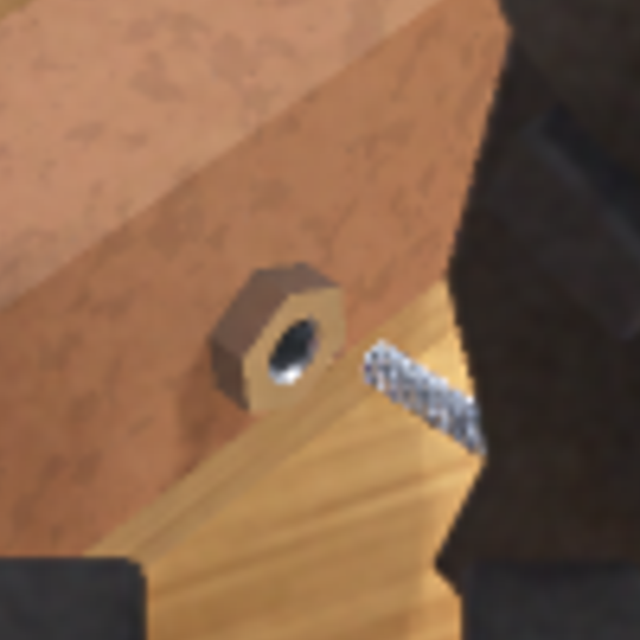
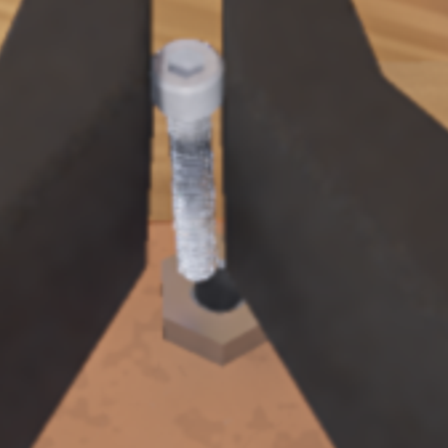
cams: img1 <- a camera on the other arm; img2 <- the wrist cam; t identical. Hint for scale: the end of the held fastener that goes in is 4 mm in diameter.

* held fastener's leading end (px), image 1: [374, 361]
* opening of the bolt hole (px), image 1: [295, 350]
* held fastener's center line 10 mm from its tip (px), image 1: [459, 417]
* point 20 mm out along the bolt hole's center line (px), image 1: [456, 466]
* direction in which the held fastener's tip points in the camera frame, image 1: [-0.71, -0.55, 0.44]
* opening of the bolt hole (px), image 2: [219, 286]
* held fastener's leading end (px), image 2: [197, 264]
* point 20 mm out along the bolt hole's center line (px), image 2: [222, 172]
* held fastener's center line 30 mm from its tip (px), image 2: [186, 70]
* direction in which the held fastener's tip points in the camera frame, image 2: [0.04, 0.67, 0.74]
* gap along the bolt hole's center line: 8 mm
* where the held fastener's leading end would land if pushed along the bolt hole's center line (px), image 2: [197, 305]
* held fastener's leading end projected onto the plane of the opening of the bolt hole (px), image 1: [313, 318]
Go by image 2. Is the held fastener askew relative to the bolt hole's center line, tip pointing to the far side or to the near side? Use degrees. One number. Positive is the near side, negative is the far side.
0
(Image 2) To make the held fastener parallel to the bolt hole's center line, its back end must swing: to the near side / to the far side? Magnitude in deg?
0°
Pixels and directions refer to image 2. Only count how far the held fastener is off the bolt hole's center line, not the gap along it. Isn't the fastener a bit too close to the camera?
Yes
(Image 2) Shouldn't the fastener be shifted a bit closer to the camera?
No
